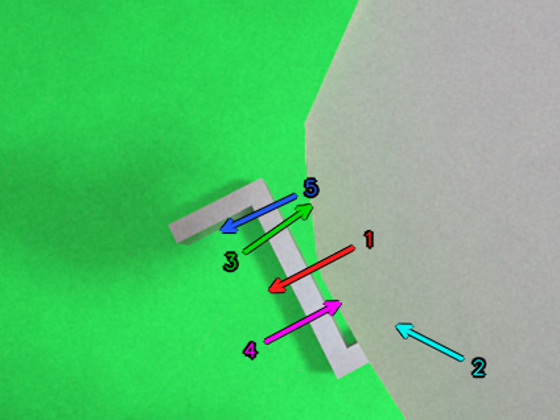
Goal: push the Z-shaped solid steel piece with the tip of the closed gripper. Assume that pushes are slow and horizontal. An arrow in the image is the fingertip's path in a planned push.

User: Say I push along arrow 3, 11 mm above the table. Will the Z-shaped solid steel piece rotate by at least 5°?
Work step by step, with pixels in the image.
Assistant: The push goes from [245, 251] to [309, 207].
In the image, it goes mostly right.
The center of mass is at [300, 275].
The push's line passes above the center of mass.
Pushing right, above the center of mass, turns it clockwise.
Answer: Yes
